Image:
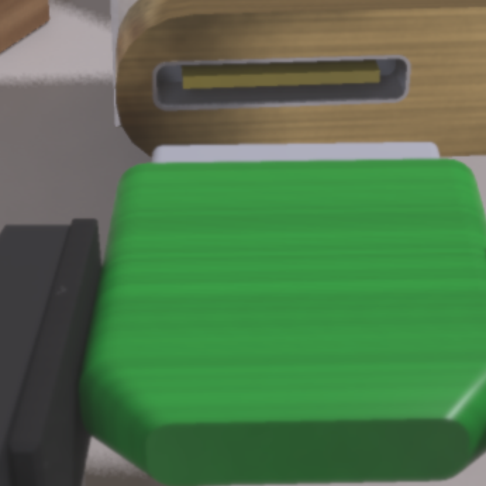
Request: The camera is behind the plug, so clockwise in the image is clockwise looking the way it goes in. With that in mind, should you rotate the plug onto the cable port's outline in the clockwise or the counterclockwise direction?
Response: Rotate it in the clockwise direction.
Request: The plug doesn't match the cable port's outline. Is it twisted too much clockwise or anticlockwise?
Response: anticlockwise
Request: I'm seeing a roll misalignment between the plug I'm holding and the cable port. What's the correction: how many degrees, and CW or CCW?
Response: 2° CW
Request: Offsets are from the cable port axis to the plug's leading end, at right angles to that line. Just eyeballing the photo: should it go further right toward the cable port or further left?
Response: It should go further right.
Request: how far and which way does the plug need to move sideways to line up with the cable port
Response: 0.7 mm right
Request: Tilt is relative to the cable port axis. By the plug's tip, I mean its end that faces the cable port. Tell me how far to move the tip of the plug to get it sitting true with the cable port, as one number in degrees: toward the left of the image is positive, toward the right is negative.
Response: 5°
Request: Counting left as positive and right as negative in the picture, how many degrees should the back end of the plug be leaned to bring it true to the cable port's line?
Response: -5°
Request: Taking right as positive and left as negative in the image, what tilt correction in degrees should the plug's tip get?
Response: -5°
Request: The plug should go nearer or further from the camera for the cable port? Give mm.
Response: Further, 1.4 mm.
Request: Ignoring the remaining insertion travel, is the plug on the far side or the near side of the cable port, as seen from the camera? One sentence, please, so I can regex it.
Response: It is on the near side.
